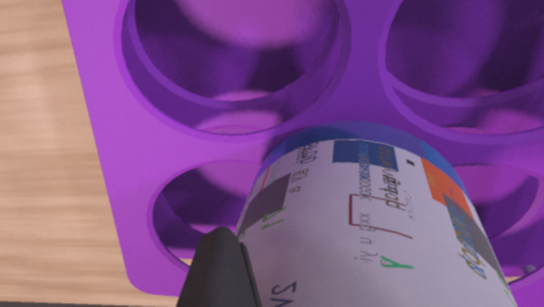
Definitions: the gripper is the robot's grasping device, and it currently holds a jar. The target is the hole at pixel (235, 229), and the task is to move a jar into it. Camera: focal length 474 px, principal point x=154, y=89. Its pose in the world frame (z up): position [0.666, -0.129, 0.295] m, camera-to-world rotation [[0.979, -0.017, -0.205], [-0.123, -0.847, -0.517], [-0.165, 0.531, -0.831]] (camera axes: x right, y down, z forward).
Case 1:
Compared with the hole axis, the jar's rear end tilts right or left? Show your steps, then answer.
Leading end at x=353, y=211
30 mm back along its center line: x=353, y=276
If it were straight, that would be at x=375, y=303
The difference has a component of 21.5 px left
At about 4.45 px/mm, that's 21.5 / 4.45 = 4.8 mm
Its rear end leans asin(4.8 / 30) = 9° that way, so its leading end points right
So: Left
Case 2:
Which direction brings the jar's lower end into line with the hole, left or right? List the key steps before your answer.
Leading end at x=353, y=211, hole at x=235, y=229
Gap along the axis ≈ 10.0 mm
Pushed straight in, it lands at x=347, y=187
Its miss has a component of 114.7 px right
Scale that way ≈ 3.11 px/mm
Offset = 114.7 / 3.11 = 36.9 mm
So: Left
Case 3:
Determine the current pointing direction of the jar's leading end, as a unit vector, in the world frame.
[0.18, -0.25, -0.95]
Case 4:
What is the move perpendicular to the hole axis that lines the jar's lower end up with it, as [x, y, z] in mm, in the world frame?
[-35.2, -21.2, 0.0]
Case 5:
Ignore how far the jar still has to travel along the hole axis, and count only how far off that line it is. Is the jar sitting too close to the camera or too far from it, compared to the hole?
Too close
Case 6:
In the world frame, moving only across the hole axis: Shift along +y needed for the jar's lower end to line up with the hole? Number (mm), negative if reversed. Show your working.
Move right ≈ -36.9 mm, along [1.00, 0.09, 0.00]
Move to the far side ≈ 18.1 mm, along [0.09, -1.00, 0.00]
y: -36.9 × 0.09 + 18.1 × -1.0 = -21.4 mm
So: -21.4
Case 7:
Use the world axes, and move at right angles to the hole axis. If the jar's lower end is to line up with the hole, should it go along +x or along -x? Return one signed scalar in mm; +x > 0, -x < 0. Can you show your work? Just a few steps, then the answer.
Move right ≈ -36.9 mm, along [1.00, 0.09, 0.00]
Move to the far side ≈ 18.1 mm, along [0.09, -1.00, 0.00]
x: -36.9 × 1.0 + 18.1 × 0.09 = -35.3 mm
So: -35.3
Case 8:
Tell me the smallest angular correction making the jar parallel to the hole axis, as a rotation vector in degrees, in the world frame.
[14, 11, 0]
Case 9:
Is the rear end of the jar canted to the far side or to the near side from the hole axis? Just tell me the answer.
Near side
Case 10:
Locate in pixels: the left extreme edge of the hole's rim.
x=153, y=230
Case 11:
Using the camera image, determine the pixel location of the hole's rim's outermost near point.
x=224, y=164
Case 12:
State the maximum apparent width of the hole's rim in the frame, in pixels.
174 px
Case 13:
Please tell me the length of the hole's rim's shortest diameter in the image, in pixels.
118 px
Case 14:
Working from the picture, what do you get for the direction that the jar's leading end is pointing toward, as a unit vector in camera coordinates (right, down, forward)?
[0.37, -0.30, 0.88]
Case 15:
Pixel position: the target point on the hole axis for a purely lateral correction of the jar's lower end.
x=235, y=252
